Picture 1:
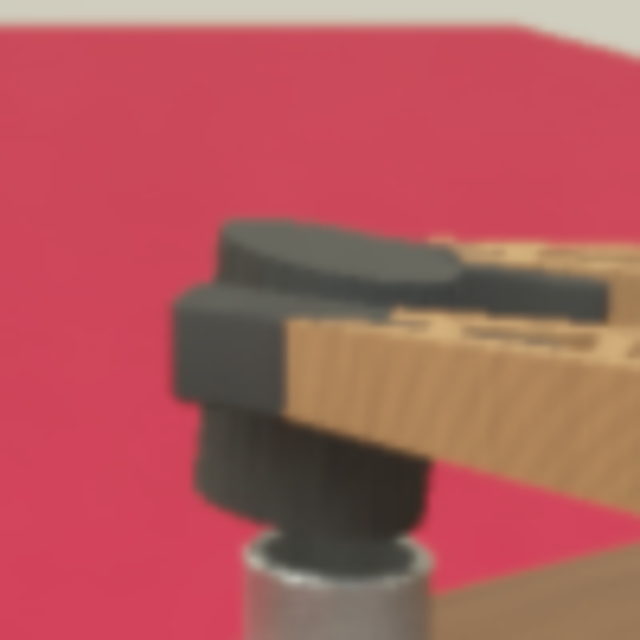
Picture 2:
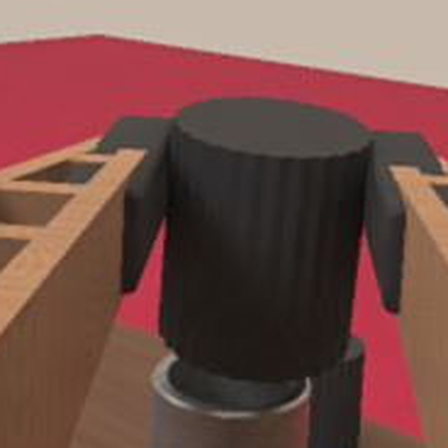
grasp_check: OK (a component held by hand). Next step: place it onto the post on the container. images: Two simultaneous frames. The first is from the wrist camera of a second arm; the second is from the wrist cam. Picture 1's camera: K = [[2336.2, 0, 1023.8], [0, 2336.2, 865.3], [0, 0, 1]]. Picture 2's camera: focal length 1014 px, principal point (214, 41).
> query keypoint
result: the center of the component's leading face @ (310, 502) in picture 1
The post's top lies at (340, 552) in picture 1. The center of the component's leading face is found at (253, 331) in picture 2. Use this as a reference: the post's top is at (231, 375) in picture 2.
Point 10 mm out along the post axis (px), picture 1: (342, 472)
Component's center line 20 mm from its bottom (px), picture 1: (330, 341)
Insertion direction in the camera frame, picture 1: [-0.15, 0.89, 0.43]
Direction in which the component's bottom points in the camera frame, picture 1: [-0.23, 0.89, 0.38]
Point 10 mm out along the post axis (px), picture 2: (234, 307)
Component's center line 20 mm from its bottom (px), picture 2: (265, 199)
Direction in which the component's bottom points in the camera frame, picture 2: [-0.08, 0.97, 0.22]
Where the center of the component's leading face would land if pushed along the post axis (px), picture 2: (251, 363)
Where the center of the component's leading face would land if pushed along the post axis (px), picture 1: (309, 540)
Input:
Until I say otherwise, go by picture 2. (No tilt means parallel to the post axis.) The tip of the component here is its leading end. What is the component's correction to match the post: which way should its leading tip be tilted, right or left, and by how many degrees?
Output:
Right, 2.2 degrees
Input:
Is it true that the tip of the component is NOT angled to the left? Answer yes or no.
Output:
no
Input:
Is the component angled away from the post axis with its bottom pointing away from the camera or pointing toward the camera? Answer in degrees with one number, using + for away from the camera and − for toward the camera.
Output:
5.3
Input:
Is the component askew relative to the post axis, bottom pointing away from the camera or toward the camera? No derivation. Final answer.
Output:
Away
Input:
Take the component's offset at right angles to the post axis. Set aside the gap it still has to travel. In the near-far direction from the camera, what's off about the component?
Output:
It's too far from the camera.
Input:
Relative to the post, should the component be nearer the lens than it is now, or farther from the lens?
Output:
Nearer
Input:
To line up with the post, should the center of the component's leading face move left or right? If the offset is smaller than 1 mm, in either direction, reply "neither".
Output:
Left
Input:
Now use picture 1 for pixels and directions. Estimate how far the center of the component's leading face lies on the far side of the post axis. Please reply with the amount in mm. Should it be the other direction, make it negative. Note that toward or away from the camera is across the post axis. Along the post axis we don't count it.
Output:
4
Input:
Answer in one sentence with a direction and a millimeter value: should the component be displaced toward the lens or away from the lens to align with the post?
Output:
It should be displaced 4 mm toward the lens.
